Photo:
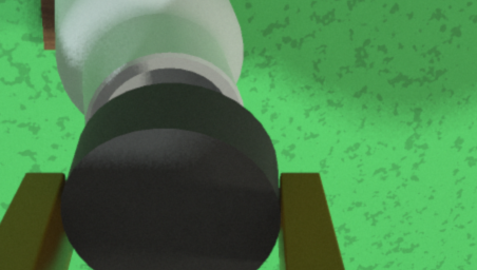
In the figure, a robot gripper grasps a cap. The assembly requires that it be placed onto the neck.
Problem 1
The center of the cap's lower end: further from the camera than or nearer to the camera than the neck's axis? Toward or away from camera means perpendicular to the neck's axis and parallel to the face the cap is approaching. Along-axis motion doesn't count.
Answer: nearer

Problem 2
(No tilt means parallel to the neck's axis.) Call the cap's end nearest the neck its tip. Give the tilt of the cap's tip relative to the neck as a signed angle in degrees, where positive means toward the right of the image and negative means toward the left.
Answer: +11.2°

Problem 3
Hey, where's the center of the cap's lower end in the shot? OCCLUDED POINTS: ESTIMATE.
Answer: (177, 170)

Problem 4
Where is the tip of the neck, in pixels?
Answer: (167, 127)

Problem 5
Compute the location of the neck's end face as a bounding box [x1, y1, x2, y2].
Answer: [89, 57, 242, 188]

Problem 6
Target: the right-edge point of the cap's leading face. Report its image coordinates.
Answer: (277, 160)

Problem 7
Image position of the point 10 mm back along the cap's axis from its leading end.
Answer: (173, 207)

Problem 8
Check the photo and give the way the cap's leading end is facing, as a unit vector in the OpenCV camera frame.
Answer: [0.00, -0.63, 0.77]

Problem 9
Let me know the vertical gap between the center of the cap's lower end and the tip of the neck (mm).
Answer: 16.5

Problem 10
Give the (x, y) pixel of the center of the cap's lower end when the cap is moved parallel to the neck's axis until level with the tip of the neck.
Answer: (166, 120)

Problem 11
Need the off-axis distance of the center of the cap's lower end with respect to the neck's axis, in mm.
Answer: 1.4
